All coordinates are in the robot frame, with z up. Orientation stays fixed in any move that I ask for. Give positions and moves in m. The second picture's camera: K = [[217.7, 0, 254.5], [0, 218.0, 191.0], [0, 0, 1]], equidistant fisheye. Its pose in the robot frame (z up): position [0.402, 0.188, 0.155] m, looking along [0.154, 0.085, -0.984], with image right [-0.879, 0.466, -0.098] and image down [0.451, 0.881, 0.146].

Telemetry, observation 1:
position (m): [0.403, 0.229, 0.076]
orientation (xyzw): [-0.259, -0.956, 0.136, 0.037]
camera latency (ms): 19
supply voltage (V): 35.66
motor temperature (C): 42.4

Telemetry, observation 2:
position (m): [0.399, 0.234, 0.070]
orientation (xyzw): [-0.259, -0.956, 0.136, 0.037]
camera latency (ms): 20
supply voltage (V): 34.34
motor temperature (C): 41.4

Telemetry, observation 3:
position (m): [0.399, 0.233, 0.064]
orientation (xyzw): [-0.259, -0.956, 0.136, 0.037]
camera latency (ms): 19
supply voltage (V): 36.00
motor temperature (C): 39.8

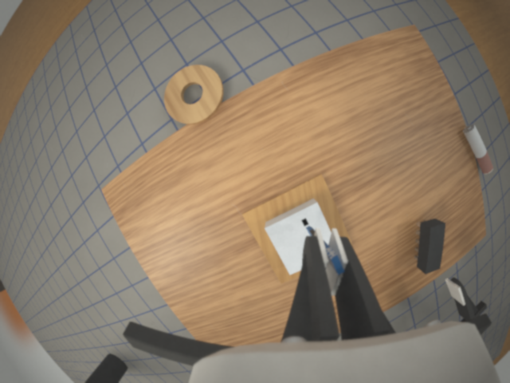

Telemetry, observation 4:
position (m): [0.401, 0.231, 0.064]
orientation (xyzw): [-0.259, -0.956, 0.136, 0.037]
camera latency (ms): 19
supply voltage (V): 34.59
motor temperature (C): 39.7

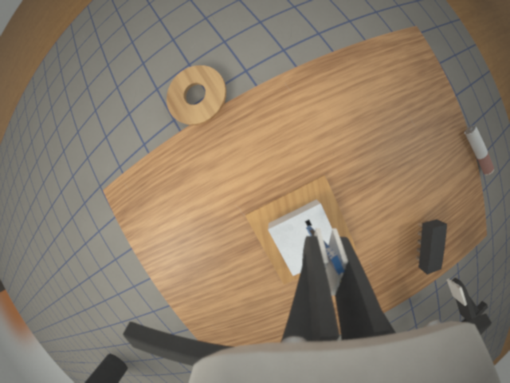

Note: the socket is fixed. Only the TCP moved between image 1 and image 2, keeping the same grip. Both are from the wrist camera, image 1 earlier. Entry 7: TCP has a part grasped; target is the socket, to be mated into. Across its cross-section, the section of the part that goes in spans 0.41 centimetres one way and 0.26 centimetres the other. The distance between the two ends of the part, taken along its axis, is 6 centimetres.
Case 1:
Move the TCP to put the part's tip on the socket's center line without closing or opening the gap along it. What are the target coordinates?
[0.400, 0.231, 0.064]
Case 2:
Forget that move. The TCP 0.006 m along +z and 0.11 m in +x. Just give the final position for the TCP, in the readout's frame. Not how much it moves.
[0.511, 0.231, 0.070]
